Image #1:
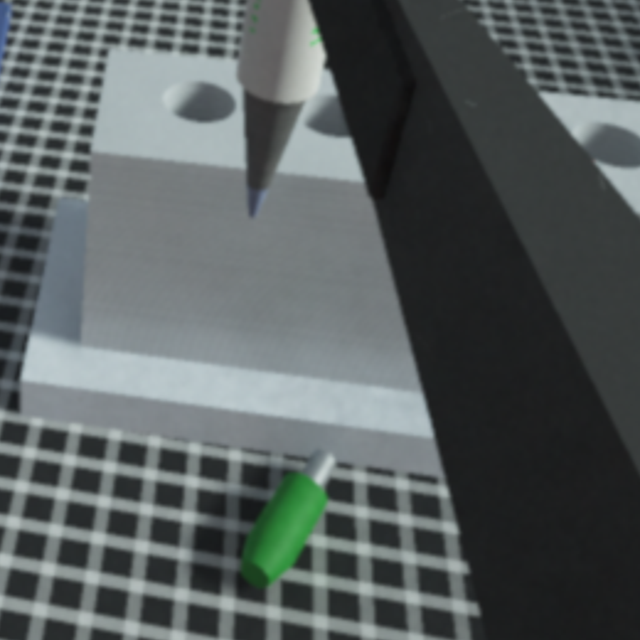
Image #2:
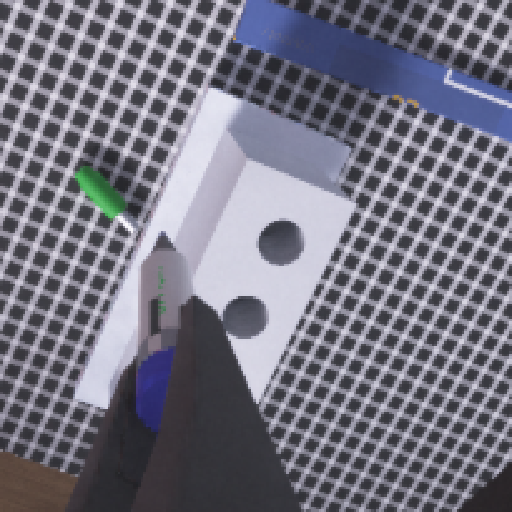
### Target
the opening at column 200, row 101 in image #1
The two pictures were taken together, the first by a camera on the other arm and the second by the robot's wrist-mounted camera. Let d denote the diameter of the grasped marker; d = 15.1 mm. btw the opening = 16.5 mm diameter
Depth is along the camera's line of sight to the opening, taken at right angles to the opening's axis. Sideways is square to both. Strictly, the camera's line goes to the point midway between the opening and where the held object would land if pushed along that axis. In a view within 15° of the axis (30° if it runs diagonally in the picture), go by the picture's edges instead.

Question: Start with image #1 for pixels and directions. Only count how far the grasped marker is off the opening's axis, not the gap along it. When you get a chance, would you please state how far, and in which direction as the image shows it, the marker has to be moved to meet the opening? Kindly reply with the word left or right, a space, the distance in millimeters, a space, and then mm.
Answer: left 14 mm

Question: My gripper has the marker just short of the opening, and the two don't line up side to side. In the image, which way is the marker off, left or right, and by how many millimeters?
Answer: Right, 14 mm

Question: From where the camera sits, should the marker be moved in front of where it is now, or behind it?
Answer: behind

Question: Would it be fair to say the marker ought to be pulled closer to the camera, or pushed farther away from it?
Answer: pushed

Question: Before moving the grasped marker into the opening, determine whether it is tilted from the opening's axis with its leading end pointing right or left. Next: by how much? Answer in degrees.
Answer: Left, 2 degrees

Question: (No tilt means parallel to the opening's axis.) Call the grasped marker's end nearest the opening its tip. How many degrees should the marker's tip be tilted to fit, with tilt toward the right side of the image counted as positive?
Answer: 2°
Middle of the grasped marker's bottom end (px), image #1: [252, 215]
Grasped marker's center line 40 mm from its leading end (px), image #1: [282, 47]
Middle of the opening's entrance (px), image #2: [281, 242]
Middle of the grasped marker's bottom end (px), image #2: [162, 232]
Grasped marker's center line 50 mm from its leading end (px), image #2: [166, 300]
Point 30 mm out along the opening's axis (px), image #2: [302, 277]
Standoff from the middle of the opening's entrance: 1 mm
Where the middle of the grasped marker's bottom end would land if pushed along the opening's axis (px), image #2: [162, 231]
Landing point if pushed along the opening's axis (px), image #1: [251, 220]
